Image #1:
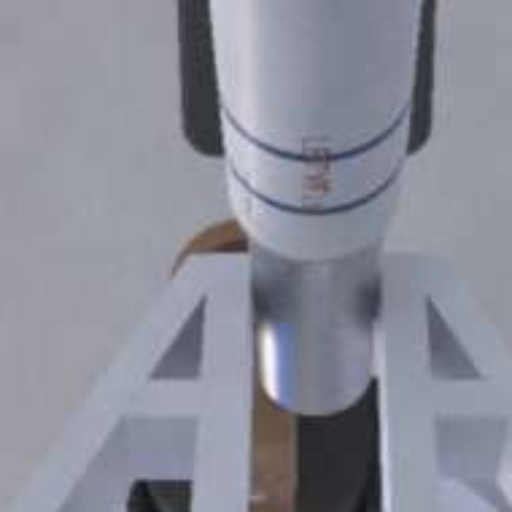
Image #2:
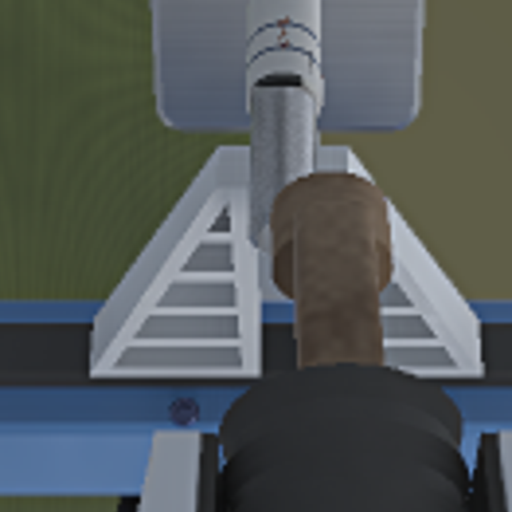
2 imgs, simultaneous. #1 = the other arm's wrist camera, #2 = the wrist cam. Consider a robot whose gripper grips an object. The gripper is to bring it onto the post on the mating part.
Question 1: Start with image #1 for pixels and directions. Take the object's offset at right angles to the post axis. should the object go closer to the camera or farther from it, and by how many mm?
closer to the camera, 11 mm

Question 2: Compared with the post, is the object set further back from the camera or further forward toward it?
Further back

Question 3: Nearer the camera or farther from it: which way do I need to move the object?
Nearer the camera.

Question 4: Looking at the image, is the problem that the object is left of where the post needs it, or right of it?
It's left of it.

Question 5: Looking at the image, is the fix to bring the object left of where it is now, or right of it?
The fix is to bring it right.

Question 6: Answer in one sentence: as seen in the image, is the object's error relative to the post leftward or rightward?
Its error is leftward.
